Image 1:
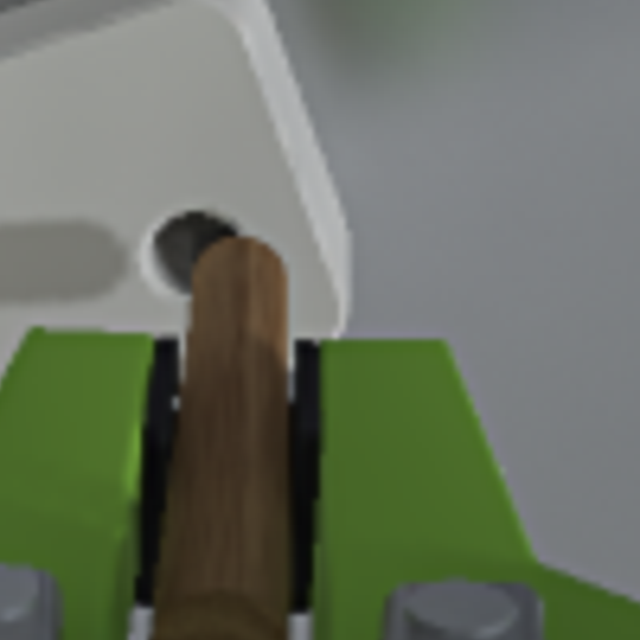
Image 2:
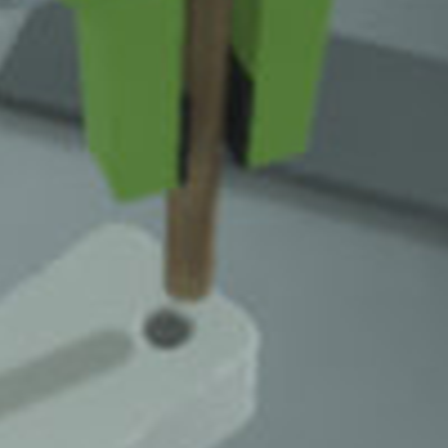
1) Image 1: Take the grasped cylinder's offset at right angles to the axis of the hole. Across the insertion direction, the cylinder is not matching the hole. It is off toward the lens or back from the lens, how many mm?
Toward the lens, 1 mm.
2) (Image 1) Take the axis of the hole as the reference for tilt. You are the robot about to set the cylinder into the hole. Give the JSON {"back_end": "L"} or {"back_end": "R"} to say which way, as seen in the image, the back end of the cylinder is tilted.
{"back_end": "R"}
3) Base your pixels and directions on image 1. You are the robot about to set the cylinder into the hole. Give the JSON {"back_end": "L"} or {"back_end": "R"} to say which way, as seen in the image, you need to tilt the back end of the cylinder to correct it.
{"back_end": "L"}
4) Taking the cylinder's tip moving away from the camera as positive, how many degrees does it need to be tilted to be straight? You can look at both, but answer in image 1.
-2°
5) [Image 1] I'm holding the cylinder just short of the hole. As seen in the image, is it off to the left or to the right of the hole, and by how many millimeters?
To the right, 4 mm
